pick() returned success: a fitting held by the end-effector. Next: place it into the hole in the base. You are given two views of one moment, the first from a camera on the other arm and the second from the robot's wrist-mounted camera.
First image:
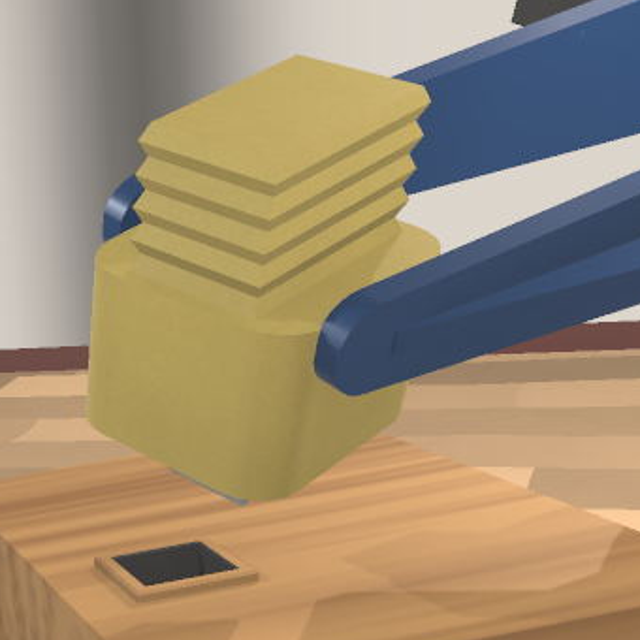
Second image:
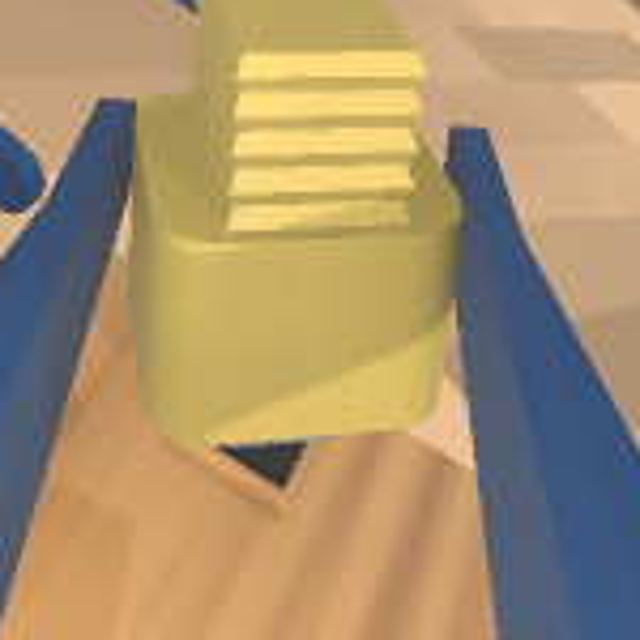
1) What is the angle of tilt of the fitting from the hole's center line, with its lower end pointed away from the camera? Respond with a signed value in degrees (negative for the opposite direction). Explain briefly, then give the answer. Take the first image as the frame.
If it were straight, the fitting would be seen about 74° from end-on
It's seen about 55° from end-on
Its top leans 74 - 55 = 19° toward the camera, so its lower end points away from the camera
So: 19
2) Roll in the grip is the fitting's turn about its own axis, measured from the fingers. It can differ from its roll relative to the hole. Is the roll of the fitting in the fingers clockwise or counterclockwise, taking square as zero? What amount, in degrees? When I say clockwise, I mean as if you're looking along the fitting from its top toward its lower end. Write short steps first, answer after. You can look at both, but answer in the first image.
Across its lower end, its midline runs from [197, 453] to [269, 487]
Square in the fingers, that would run from [204, 449] to [262, 491]
So it's rolled about 13° counterclockwise
So: Counterclockwise, 13 degrees
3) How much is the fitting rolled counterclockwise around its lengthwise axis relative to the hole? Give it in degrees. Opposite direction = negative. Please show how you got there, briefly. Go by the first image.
Across its lower end, its midline runs from [197, 453] to [269, 487]
Matched to the hole, that would run from [215, 446] to [250, 494]
So it's rolled about 30° counterclockwise
So: 30
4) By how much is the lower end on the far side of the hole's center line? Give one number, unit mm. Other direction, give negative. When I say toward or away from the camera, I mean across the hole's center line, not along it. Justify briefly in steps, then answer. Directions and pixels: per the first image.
The first image: lower end at [232, 470], hole at [173, 562]
The second image: lower end at [269, 409], hole at [255, 426]
Let g be the gap along the axis, d the offset away from the first image's camera, and s the offset to the right in the first image
s ≈ 8.5 mm
In the first image it looks 12.2 mm out along the axis: 0.94 g + 0.34 d - 0.01 s = 12.2
In the second image it looks 0.5 mm across the axis (right is positive): 0.92 d - 0.39 s = 0.5
Solving: g = 11.6 mm, d = 4.1 mm
So: 4.1
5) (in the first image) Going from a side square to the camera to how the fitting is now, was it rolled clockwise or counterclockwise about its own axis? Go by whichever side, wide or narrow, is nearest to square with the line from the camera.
Clockwise
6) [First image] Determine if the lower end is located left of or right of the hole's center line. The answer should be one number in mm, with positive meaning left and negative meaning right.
-8.5
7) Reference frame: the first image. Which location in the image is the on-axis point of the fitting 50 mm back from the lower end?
[288, 105]
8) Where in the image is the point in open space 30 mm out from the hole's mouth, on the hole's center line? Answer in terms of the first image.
[161, 347]
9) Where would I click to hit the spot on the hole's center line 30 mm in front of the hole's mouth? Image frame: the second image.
[355, 248]
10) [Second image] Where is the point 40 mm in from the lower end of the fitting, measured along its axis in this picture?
[295, 90]
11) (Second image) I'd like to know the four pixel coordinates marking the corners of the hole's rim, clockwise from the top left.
[230, 370], [314, 422], [282, 487], [191, 431]
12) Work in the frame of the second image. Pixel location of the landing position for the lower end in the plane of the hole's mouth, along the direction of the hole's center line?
[231, 477]
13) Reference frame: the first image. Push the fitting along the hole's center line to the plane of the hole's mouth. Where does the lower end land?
[235, 549]
